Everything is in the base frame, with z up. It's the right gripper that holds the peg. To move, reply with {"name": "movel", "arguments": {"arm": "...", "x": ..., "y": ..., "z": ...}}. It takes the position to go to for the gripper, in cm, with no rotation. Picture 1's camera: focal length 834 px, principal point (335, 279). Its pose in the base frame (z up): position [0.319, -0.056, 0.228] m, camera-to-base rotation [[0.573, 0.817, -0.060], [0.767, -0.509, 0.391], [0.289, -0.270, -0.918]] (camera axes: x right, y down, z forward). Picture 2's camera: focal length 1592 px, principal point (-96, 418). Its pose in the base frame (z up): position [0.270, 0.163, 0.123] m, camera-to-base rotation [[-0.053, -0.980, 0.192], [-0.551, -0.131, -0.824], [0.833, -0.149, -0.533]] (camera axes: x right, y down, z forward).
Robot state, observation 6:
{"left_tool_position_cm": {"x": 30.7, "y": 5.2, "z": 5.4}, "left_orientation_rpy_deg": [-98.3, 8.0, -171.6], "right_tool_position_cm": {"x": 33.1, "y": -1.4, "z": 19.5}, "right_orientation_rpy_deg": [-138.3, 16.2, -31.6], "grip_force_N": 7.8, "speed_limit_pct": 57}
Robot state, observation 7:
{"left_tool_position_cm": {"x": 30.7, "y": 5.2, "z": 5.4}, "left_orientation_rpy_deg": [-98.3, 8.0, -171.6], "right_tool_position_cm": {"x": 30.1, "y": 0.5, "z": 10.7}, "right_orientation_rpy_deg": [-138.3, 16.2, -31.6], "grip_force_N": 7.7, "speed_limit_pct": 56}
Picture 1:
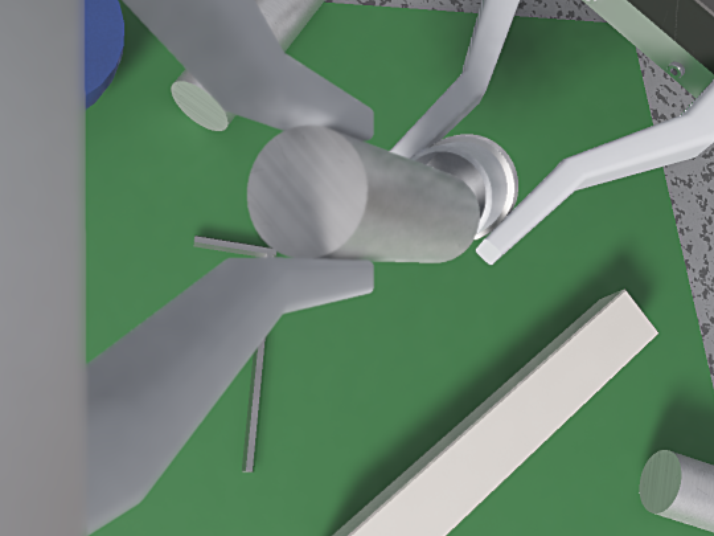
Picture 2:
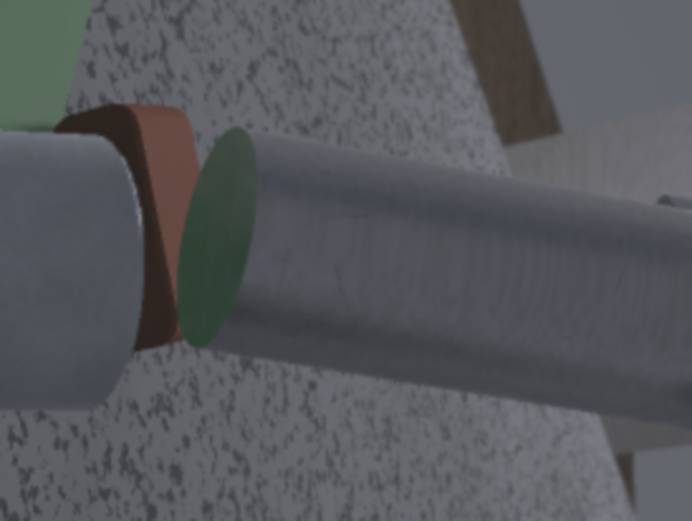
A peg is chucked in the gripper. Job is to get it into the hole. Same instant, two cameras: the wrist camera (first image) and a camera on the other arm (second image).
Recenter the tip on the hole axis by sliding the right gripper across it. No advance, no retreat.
{"name": "movel", "arguments": {"arm": "right", "x": 29.7, "y": 0.5, "z": 10.7}}
